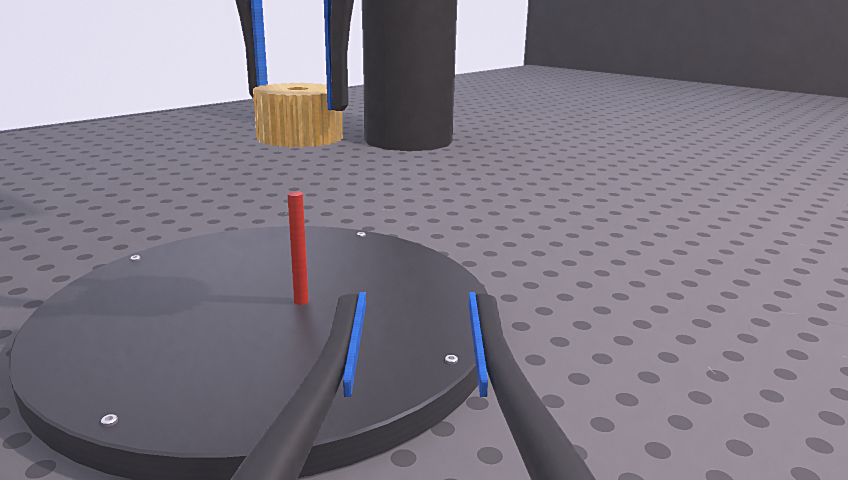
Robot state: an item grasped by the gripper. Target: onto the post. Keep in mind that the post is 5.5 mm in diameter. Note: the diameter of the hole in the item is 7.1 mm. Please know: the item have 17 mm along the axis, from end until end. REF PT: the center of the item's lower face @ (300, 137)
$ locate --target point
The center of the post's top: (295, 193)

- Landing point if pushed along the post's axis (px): (303, 193)
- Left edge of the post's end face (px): (287, 193)

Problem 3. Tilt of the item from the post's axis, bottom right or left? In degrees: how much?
0°
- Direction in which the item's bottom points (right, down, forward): [-0.02, 0.93, 0.37]
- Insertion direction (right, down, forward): [-0.02, 0.93, 0.37]
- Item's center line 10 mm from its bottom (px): (298, 109)
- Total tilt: 0°
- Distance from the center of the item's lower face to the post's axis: 2.8 mm
